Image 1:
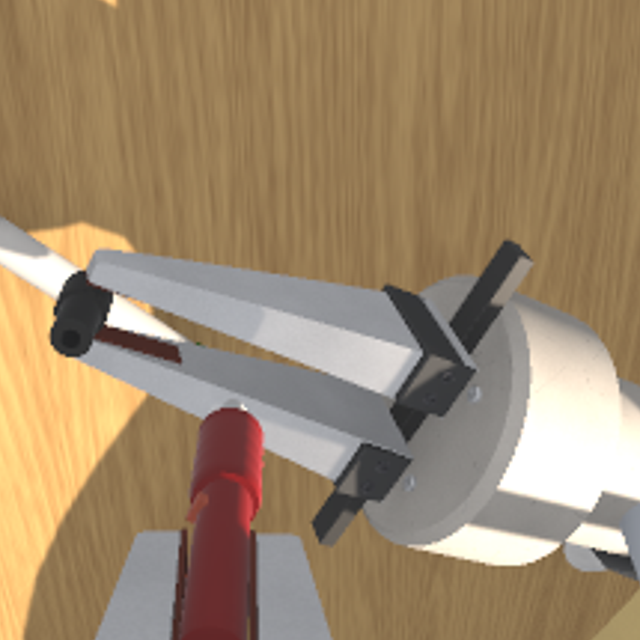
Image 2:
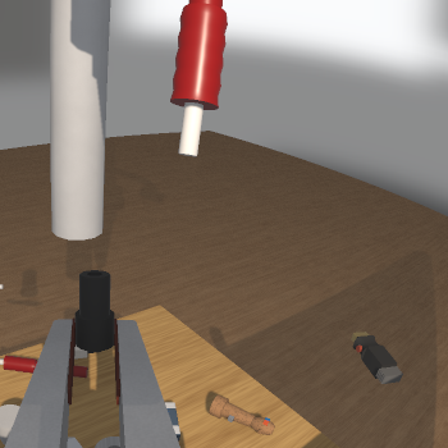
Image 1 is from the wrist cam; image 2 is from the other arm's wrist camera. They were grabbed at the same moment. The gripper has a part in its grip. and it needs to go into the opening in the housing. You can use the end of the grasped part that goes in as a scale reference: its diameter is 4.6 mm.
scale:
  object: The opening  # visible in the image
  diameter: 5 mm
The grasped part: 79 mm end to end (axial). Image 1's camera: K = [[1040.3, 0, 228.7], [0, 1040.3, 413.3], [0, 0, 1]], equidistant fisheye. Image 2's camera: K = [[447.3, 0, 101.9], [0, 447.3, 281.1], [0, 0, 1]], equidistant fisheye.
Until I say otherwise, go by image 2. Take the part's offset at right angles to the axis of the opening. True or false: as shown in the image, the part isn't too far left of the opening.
True
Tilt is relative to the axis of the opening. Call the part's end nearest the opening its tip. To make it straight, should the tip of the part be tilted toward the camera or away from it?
The tip should be tilted 4° away from the camera.
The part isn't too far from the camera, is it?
No, it isn't.
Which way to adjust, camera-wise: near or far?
Far.
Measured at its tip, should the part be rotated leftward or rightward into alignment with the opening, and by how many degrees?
Rightward, 7°
